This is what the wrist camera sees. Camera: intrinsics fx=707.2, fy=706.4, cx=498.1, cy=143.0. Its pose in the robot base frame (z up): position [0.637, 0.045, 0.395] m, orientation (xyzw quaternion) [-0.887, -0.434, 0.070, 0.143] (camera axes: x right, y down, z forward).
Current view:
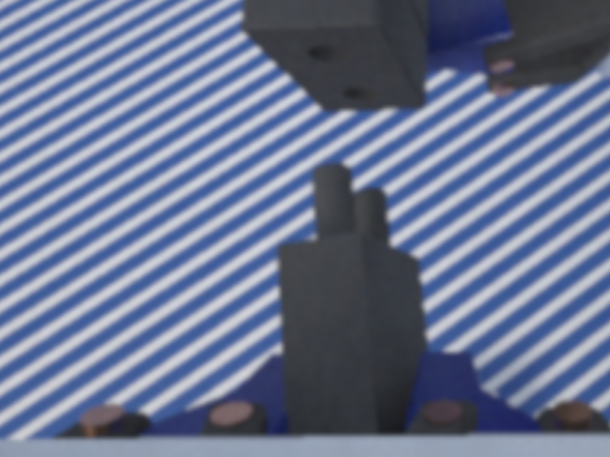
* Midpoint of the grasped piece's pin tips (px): (351, 179)
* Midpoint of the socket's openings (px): (346, 75)
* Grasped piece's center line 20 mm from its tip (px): (362, 308)
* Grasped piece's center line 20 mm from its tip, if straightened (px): (345, 309)
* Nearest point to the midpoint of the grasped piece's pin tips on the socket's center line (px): (341, 173)
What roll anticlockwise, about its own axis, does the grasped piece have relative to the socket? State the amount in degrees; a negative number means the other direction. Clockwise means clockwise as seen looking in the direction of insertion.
4
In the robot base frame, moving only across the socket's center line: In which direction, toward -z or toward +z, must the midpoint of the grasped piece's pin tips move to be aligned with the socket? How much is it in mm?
4.8 mm +z
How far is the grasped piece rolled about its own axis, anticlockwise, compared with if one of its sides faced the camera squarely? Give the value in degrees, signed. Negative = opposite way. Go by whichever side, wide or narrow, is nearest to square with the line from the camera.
18
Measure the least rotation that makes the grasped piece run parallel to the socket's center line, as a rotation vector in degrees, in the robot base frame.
[0, 1, -7]
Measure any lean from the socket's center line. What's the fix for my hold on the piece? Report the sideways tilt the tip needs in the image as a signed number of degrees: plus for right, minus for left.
7°
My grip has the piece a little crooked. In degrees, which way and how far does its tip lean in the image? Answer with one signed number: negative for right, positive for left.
7°
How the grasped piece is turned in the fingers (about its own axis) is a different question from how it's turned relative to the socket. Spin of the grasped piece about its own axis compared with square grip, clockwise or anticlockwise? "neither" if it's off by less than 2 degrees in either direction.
Anticlockwise
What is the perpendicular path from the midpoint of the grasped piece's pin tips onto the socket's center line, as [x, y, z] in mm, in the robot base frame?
[-0.1, -0.6, 4.8]
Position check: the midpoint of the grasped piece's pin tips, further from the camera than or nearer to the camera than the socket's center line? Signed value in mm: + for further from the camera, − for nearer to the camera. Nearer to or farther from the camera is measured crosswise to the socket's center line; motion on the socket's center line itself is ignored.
4.6
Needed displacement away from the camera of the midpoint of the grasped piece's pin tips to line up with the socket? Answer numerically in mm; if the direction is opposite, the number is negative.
-4.6
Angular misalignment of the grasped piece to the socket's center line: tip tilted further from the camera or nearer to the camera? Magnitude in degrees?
3 degrees further
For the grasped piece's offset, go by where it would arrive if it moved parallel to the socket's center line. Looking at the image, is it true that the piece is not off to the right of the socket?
No
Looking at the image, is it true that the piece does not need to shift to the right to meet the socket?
Yes
